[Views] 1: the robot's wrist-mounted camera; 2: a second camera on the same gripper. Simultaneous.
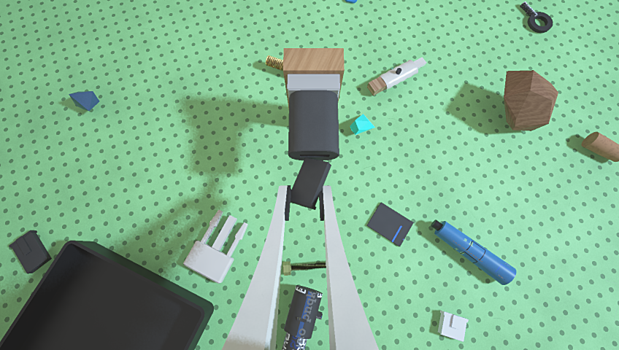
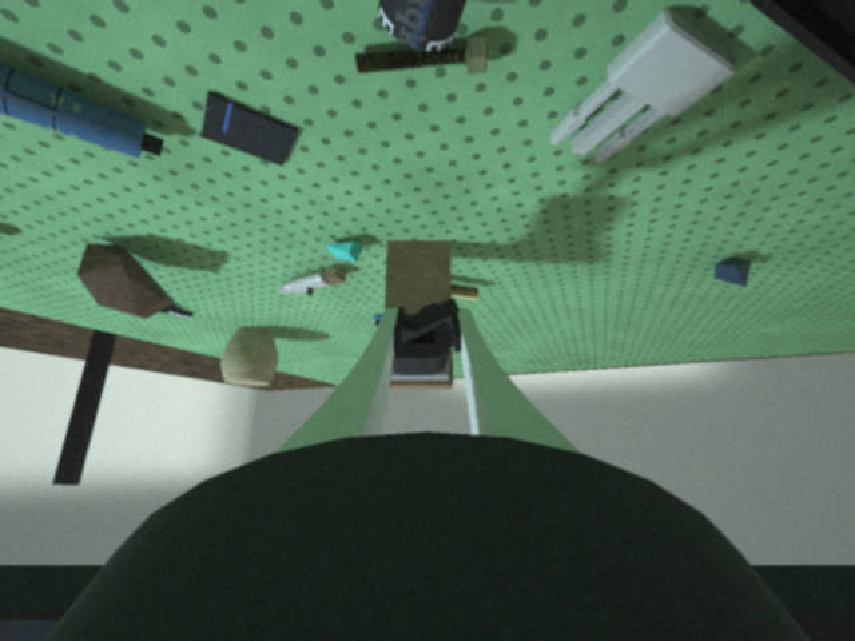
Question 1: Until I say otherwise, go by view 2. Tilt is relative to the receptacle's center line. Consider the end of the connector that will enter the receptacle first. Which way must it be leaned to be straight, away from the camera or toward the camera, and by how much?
Toward the camera, 4°
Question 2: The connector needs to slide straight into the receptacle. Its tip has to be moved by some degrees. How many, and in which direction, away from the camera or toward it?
4 degrees, toward the camera.
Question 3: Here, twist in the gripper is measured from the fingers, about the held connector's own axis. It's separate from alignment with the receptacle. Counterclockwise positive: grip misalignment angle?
+29°
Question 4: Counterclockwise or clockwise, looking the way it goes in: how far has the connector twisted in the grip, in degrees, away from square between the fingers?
counterclockwise, 29 degrees
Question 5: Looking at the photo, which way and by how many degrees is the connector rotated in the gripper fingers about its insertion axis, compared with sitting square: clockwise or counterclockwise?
counterclockwise, 29°
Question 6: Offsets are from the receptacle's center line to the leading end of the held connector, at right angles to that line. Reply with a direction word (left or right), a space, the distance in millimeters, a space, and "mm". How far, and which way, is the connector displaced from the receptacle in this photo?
left 2.2 mm
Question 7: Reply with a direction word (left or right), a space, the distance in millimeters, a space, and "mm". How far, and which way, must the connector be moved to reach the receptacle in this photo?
right 2.2 mm
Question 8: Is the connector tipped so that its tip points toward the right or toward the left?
Its tip points toward the left.
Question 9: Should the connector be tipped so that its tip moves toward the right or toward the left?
Its tip should move toward the right.
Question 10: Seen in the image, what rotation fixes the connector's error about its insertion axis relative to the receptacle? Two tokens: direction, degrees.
clockwise 29
